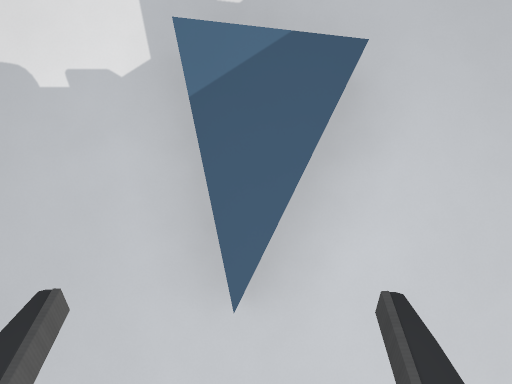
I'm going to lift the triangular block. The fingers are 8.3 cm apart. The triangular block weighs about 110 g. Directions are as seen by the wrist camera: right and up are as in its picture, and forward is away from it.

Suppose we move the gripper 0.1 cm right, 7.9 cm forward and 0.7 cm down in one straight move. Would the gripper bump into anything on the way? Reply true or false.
true

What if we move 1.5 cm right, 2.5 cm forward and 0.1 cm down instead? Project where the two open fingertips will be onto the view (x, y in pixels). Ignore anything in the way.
(147, 281) and (398, 283)

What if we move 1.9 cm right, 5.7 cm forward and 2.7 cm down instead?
(179, 324) and (379, 326)

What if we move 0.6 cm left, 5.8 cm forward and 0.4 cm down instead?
(120, 269) and (318, 270)

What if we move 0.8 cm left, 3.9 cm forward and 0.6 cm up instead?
(96, 253) and (321, 254)

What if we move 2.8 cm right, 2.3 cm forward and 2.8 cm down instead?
(187, 365) and (442, 368)

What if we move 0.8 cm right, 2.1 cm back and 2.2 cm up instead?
(55, 223) and (449, 225)
